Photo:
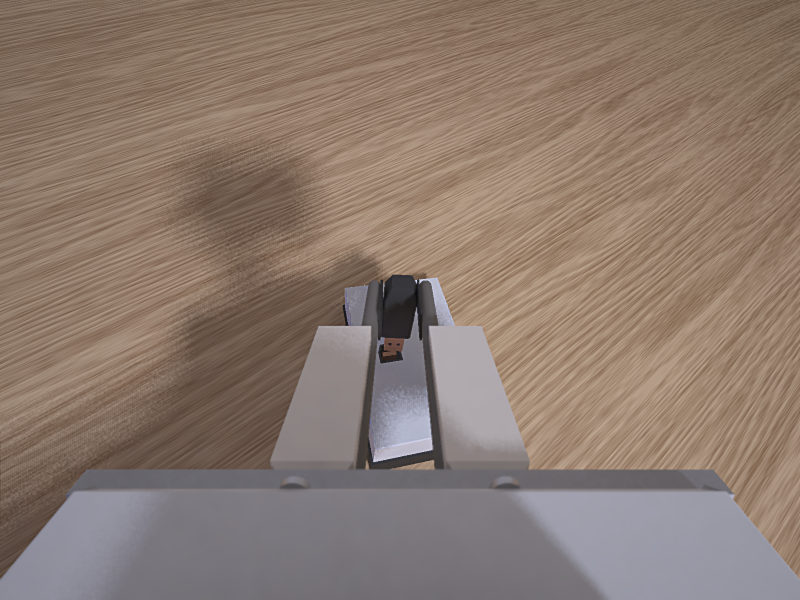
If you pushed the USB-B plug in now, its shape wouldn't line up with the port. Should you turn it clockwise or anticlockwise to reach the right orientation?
Turn it anticlockwise.
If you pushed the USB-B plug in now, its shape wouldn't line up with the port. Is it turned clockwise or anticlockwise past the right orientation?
It's turned clockwise past it.
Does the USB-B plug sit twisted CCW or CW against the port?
It sits twisted 13° CW.
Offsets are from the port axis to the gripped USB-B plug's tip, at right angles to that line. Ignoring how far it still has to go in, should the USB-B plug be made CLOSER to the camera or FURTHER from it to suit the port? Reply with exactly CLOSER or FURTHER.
FURTHER
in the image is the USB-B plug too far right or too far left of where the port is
too far right
